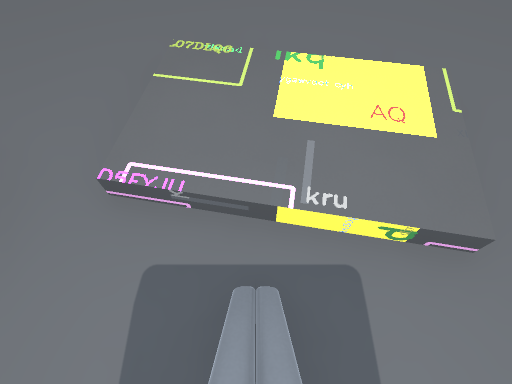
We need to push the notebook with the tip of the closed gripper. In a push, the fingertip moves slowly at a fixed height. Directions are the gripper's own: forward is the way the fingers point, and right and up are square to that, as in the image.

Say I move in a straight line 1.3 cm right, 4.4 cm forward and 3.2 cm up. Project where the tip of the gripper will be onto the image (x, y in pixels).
[288, 156]

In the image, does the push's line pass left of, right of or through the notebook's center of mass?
Through it

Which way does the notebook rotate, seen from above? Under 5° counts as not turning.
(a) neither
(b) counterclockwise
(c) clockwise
a
